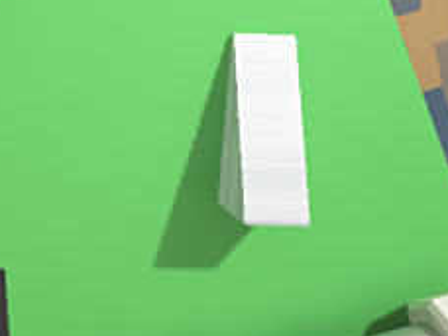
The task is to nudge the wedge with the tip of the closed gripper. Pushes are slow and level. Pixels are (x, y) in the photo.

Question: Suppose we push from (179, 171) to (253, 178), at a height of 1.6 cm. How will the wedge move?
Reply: It slides, and turns counterclockwise by about 10° (seen from above).
